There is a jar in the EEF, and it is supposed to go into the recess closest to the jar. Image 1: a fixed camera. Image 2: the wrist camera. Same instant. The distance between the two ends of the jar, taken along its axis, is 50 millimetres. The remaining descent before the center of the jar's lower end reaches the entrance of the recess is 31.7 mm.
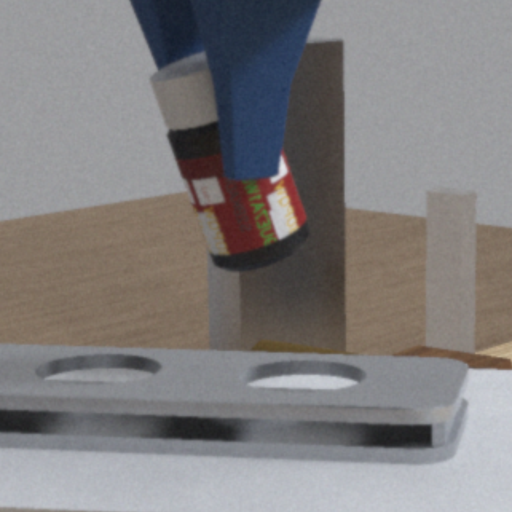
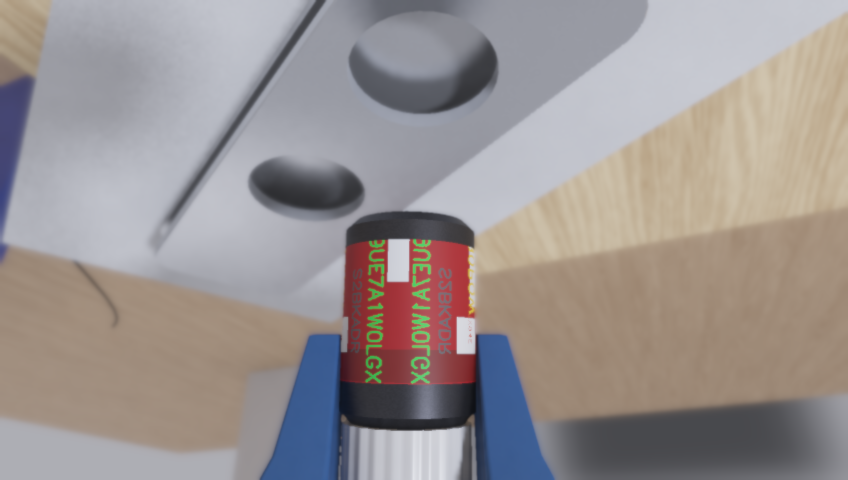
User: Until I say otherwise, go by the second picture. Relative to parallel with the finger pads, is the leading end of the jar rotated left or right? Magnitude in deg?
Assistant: right, 1°

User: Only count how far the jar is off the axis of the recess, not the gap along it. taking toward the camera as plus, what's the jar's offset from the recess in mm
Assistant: -8.8 mm

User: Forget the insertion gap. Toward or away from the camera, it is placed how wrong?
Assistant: Too far away from the camera

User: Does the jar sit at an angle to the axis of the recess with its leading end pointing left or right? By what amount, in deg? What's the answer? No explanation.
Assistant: right, 1°

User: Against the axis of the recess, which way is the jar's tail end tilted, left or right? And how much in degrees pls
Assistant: left, 1°

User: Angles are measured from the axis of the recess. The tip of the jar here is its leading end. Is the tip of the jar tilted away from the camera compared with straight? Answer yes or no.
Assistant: no

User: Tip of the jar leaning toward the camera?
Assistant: Yes
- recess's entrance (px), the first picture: x=302, y=375
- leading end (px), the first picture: x=264, y=253
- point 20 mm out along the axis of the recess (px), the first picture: x=301, y=298
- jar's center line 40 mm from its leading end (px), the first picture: x=210, y=101
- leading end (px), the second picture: x=410, y=223
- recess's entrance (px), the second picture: x=422, y=75
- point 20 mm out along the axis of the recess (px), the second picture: x=423, y=149
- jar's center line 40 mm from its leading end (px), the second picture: x=407, y=434
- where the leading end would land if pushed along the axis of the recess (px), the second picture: x=411, y=104
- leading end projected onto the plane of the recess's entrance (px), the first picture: x=266, y=377

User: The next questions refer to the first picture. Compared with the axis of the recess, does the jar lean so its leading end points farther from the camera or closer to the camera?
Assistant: farther

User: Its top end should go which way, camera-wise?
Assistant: Away from the camera.
